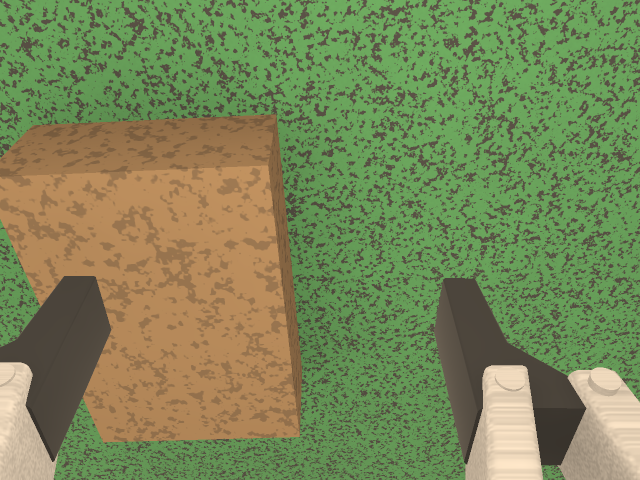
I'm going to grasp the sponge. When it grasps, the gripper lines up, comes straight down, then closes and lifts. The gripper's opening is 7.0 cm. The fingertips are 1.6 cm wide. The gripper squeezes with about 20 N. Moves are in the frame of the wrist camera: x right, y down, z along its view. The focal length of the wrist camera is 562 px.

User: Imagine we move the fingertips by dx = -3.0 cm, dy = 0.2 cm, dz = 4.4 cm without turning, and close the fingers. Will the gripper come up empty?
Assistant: No

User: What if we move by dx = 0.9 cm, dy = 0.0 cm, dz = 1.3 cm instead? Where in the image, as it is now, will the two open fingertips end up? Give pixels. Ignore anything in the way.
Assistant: (162, 298) and (463, 300)

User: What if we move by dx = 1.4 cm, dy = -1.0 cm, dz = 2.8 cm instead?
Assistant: (197, 254) and (468, 255)

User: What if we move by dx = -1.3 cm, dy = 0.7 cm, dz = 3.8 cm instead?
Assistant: (108, 315) and (361, 317)
